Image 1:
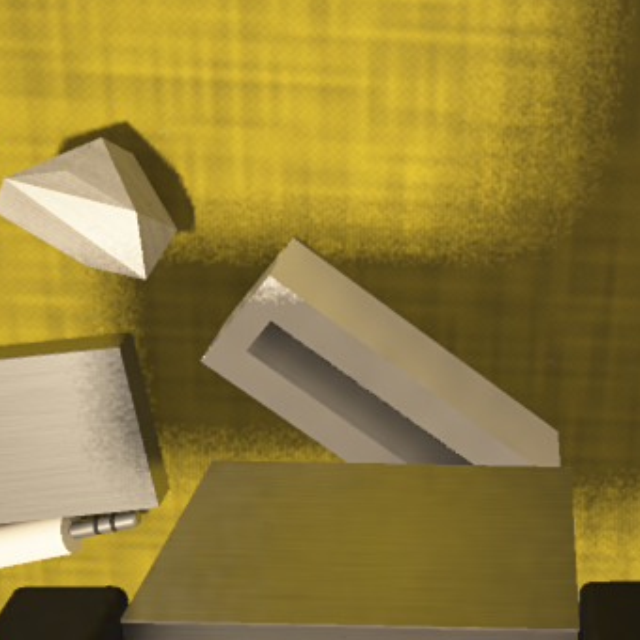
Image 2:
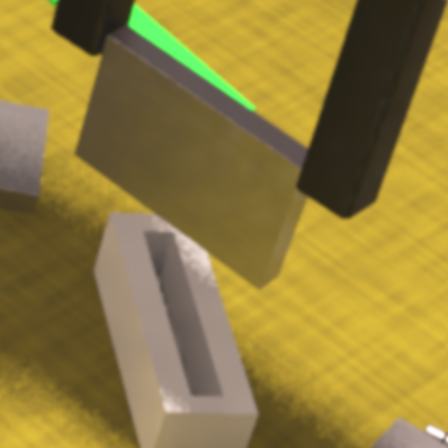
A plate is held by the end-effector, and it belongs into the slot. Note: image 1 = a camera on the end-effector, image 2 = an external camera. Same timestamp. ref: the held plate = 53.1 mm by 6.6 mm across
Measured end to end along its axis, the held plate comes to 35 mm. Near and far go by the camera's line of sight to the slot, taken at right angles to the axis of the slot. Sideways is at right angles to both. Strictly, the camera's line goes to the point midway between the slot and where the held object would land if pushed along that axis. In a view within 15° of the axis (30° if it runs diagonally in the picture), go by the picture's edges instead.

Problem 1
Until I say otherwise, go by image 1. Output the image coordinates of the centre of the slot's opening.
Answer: [382, 423]
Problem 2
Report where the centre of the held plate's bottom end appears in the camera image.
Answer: [392, 482]
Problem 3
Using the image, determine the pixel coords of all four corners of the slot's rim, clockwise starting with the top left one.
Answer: [270, 320], [512, 492], [486, 519], [245, 351]
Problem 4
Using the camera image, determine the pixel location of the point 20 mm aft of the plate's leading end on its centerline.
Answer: [370, 567]
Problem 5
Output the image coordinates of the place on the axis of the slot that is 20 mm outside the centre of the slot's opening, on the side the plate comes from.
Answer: [366, 487]
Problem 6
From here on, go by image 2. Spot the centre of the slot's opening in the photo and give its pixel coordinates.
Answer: [181, 310]
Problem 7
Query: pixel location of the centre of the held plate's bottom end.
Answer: [173, 215]
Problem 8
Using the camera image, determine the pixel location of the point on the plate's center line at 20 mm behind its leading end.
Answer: [195, 147]
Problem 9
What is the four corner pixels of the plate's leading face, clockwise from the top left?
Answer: [73, 155], [93, 143], [277, 277], [258, 290]
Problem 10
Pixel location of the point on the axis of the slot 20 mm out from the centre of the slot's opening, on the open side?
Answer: [202, 246]
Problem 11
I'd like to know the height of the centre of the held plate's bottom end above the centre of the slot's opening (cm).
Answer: 2.93
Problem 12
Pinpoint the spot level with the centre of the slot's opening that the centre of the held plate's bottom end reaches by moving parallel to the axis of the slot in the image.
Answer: [144, 310]
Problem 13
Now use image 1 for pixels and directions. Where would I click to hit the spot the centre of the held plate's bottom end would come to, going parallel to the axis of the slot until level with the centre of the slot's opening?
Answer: [411, 388]
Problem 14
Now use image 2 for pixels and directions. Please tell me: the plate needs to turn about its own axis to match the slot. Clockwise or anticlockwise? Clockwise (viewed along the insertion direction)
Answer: clockwise
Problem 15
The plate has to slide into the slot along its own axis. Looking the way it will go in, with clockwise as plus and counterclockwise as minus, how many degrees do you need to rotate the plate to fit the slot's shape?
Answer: +39°
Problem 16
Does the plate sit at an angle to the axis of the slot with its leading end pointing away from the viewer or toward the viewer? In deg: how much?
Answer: 1 degree away
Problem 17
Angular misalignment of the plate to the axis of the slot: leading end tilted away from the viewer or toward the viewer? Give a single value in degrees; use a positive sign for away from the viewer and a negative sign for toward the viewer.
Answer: 1
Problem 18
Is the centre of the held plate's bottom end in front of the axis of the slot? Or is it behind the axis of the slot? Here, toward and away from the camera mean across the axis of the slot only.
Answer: in front
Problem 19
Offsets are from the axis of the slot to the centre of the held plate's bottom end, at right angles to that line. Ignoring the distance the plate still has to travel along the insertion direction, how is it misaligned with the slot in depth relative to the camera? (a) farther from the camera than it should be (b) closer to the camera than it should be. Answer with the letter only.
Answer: b
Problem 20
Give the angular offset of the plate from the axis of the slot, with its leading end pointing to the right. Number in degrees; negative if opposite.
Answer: -1
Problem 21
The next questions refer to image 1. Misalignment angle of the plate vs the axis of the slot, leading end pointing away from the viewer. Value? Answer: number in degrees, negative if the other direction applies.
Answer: 1
